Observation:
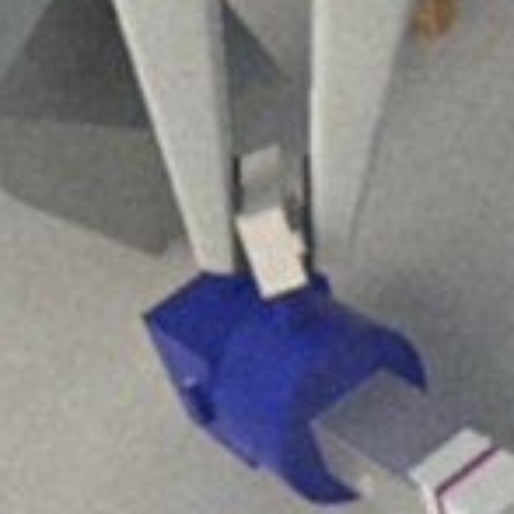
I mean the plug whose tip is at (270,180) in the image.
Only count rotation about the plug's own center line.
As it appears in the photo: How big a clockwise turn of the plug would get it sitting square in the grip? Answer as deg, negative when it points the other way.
18
